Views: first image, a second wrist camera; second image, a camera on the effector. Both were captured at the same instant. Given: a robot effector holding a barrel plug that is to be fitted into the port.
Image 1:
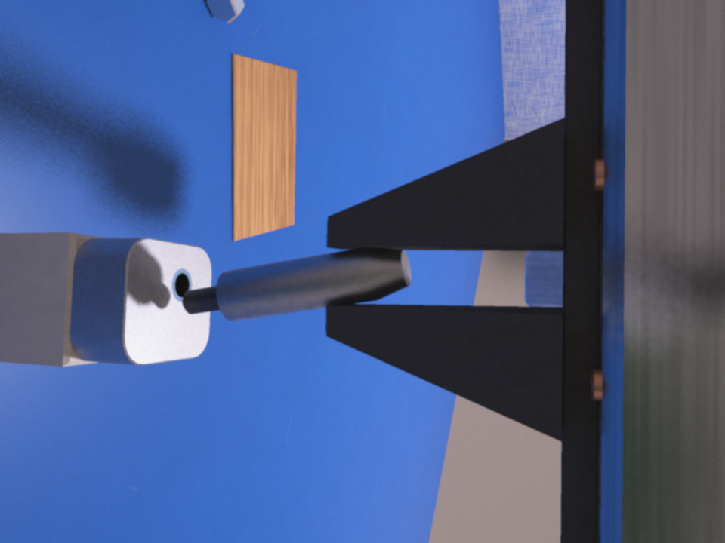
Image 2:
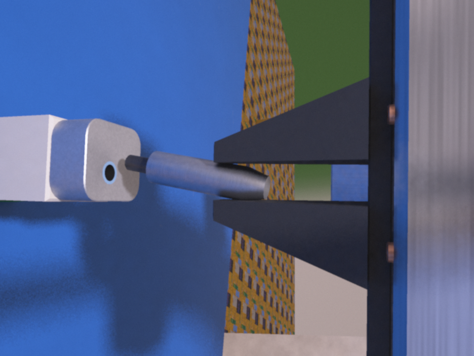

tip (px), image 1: (187, 302)
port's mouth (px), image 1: (182, 285)
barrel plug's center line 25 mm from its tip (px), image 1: (287, 287)
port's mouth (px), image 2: (109, 172)
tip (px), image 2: (127, 162)
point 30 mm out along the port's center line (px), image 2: (189, 173)
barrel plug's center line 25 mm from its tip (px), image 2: (191, 173)
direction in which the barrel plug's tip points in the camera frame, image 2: [-0.93, -0.17, 0.32]
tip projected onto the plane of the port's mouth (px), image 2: (117, 162)
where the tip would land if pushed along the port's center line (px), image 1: (170, 302)

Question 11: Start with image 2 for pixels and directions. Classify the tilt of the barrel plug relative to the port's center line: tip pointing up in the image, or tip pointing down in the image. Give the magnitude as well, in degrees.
9 degrees up

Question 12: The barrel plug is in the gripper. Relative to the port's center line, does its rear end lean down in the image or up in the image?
down

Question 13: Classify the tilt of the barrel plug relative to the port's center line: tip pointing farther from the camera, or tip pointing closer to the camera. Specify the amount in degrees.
1 degree farther

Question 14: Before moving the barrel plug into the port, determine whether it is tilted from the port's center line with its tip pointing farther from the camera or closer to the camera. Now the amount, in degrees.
1 degree farther

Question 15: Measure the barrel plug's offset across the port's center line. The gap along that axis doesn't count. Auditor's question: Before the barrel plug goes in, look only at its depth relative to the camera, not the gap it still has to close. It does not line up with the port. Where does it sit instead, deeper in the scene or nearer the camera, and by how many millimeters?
Deeper in the scene, 4.4 mm
